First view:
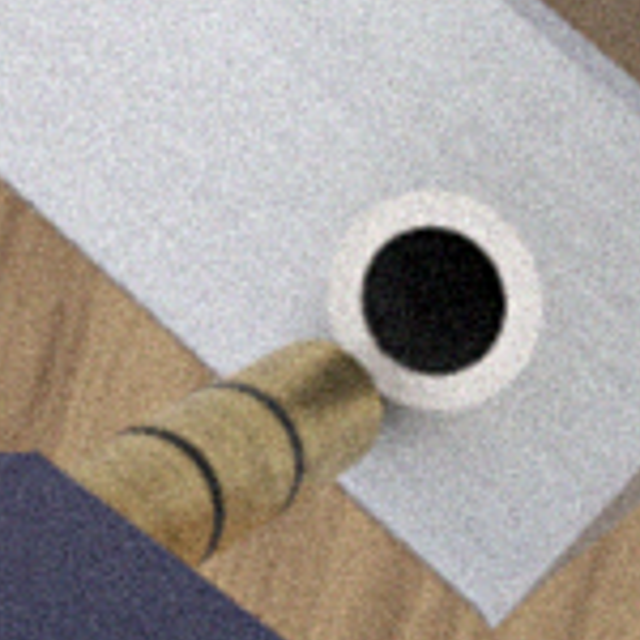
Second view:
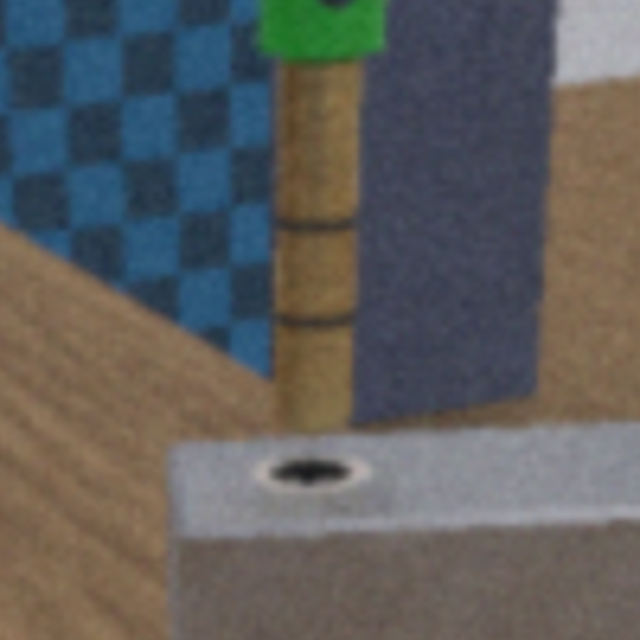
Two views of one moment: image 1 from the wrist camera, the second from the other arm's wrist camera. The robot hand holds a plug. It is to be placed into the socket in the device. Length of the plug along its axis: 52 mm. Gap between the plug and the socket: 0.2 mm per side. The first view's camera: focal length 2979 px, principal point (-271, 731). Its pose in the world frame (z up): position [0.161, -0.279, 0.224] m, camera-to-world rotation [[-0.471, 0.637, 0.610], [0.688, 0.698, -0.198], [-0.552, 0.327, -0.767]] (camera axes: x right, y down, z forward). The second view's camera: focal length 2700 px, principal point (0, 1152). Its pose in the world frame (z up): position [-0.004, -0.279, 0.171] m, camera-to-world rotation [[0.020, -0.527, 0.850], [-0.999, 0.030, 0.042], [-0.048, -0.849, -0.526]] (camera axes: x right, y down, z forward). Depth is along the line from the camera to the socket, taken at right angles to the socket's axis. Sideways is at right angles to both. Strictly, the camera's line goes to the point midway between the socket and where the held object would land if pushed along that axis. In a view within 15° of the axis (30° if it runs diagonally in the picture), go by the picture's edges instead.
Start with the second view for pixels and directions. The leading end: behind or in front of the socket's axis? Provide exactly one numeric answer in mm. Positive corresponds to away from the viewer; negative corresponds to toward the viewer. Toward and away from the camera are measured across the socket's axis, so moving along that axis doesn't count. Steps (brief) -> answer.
The second view: leading end at (311, 429), socket at (310, 472)
The first view: leading end at (323, 403), socket at (432, 301)
Let g be the gap along the axis, d the offset away from the second view's camera, and s the offset to the right in the second view
s ≈ 0.0 mm
In the second view it looks 3.5 mm out along the axis: 0.95 g + 0.31 d = 3.5
In the first view it looks 6.3 mm out along the axis: 0.41 g + 0.88 d + 0.22 s = 6.3
Solving: g = 1.6 mm, d = 6.4 mm
So: 6.4
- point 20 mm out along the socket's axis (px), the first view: (240, 412)
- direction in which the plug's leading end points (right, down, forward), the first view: [0.57, -0.33, 0.75]
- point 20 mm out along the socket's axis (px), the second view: (314, 221)
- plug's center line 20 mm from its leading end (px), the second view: (317, 180)
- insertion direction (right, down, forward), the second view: [0.05, 0.85, 0.53]
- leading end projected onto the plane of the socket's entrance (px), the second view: (311, 448)
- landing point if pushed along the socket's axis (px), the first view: (338, 394)
